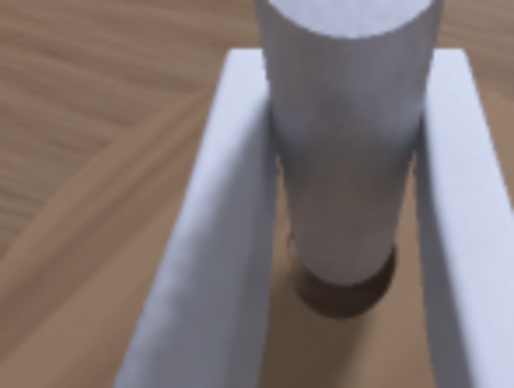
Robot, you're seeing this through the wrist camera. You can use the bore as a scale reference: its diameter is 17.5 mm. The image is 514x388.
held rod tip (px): (343, 223)
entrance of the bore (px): (341, 253)
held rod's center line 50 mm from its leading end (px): (346, 125)
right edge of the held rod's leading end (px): (396, 223)
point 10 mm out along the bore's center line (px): (338, 236)

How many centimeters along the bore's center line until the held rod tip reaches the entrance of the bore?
Unclear from nearly end-on: roughly 0.10 to 2.00 cm. A side view would help.
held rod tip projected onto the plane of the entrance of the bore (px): (345, 236)

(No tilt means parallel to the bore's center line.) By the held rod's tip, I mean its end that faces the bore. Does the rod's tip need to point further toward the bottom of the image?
Yes

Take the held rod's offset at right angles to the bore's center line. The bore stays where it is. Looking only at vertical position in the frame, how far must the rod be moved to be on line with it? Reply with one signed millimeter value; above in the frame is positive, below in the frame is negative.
-2.3 mm

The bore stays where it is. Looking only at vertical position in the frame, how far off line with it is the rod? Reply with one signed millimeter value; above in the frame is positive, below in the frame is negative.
+2.3 mm

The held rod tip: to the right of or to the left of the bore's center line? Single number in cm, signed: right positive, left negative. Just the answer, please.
0.07

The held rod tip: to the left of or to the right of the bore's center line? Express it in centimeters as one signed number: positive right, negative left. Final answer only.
0.07
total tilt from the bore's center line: 4 degrees
